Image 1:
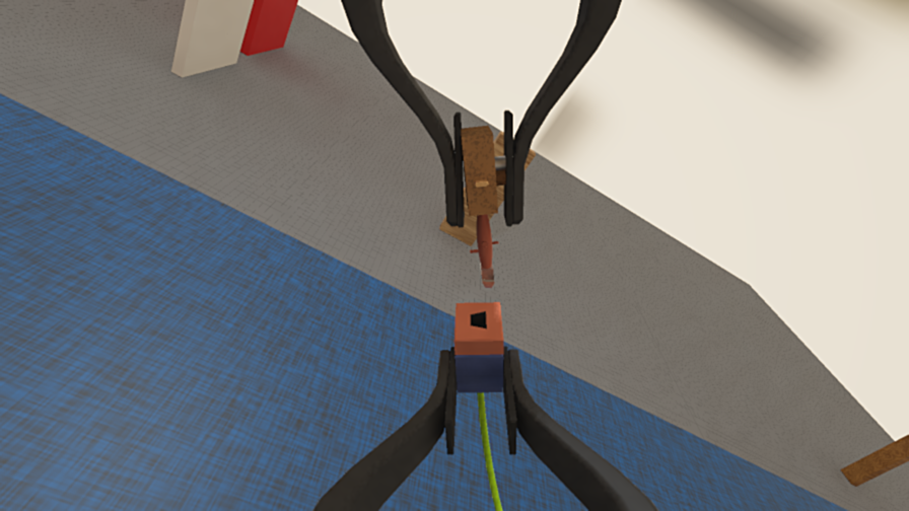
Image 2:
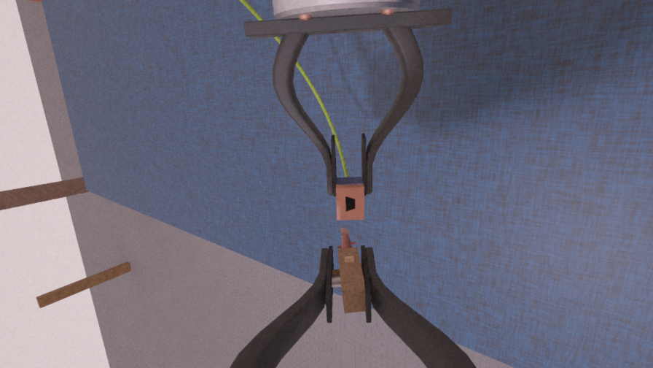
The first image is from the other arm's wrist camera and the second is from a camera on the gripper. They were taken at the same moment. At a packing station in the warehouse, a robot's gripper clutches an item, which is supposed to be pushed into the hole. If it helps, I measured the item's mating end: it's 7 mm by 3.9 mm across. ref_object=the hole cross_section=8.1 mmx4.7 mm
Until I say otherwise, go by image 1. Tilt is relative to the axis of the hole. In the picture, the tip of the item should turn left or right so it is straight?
left
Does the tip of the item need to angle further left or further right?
Further left
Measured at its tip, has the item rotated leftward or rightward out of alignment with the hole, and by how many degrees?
Rightward, 3.5°
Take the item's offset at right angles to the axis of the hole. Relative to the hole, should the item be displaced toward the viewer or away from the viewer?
Toward the viewer
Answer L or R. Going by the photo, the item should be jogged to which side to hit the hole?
L
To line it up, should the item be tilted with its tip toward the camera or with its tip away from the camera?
Tilt it 5.7° with its tip away from the camera.
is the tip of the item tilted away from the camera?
no
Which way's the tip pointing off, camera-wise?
Toward the camera.
